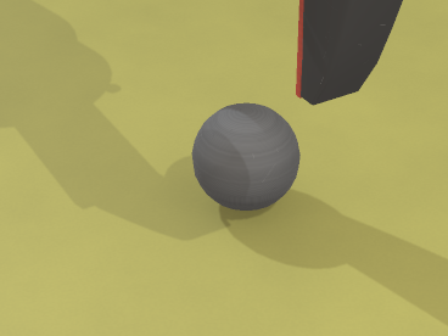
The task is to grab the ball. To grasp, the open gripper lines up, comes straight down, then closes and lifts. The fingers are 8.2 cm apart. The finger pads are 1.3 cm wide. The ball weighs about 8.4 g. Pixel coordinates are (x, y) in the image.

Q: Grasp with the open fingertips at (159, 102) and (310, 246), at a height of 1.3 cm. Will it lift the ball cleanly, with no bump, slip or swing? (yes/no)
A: yes
